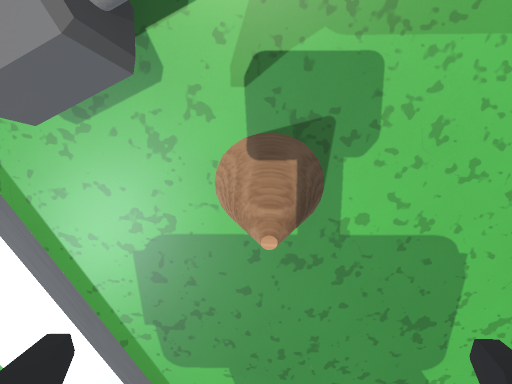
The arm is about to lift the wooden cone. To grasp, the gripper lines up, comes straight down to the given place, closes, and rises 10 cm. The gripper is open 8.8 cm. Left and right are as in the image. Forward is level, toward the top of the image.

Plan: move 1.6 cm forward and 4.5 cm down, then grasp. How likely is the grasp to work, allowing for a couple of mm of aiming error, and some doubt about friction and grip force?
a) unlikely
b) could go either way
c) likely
a

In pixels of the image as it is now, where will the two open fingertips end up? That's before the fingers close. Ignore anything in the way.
[125, 190] and [417, 191]
